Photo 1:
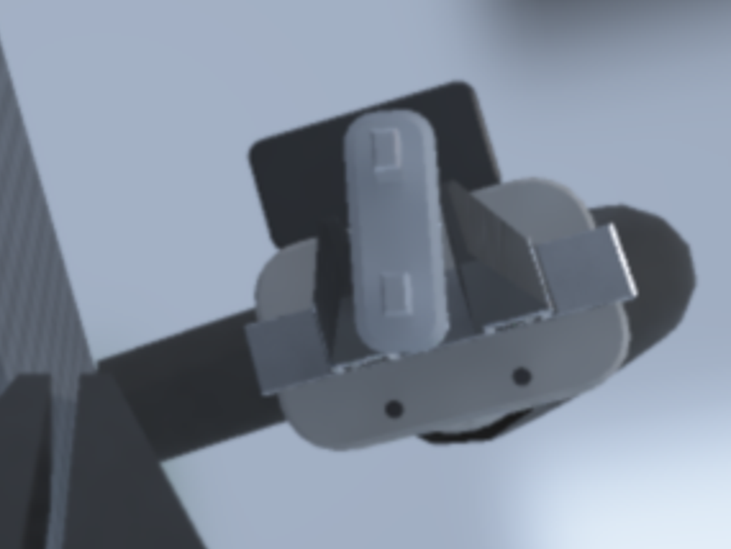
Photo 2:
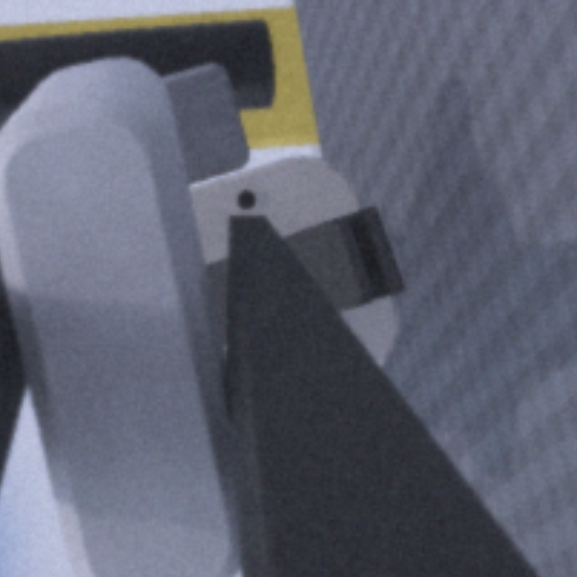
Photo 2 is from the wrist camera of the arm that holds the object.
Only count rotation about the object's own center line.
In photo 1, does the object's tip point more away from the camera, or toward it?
toward
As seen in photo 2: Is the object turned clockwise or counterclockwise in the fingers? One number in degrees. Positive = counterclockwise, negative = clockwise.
12.8
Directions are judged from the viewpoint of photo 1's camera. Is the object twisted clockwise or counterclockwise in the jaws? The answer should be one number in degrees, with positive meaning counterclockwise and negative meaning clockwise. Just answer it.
-12.8
